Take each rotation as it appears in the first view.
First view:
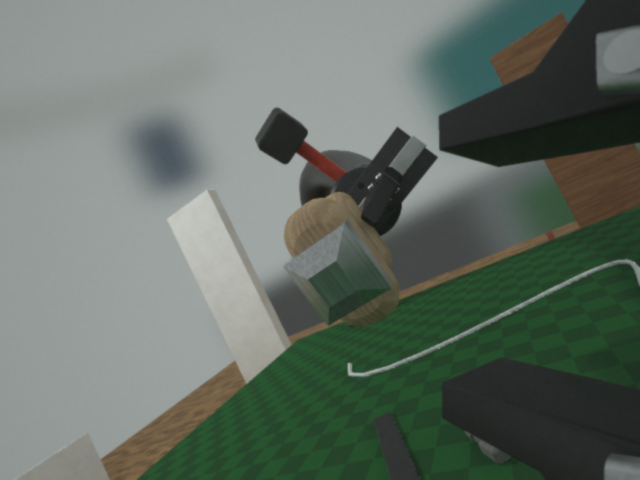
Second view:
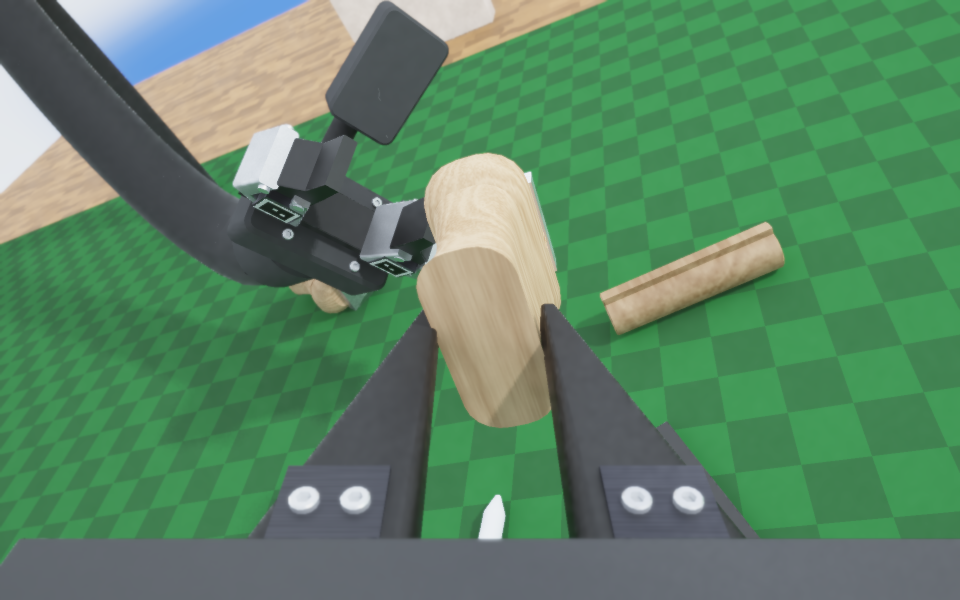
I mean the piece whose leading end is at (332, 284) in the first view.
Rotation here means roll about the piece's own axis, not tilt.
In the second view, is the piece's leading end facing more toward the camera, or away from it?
away
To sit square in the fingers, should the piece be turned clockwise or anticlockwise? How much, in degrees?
anticlockwise, 18°
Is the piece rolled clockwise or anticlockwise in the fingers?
clockwise
